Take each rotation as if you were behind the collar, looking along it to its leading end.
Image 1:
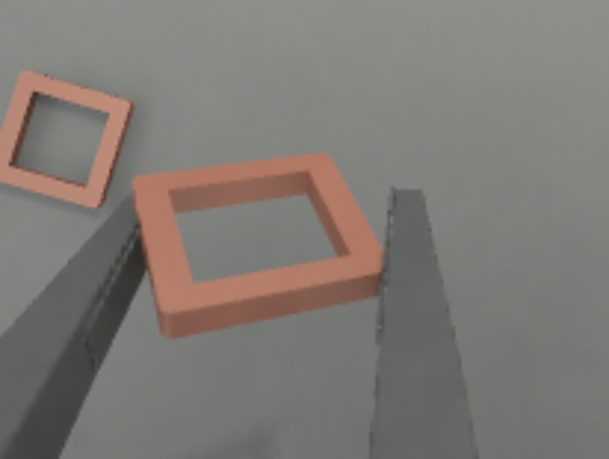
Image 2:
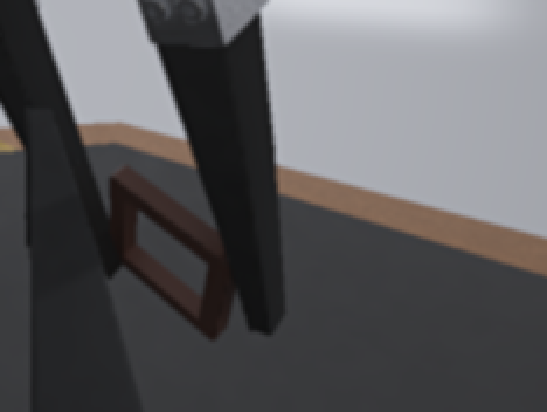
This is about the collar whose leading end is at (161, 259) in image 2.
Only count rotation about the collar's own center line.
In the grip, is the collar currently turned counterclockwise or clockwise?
counterclockwise
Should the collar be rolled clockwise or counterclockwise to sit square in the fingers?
clockwise
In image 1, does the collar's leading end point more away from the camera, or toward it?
away
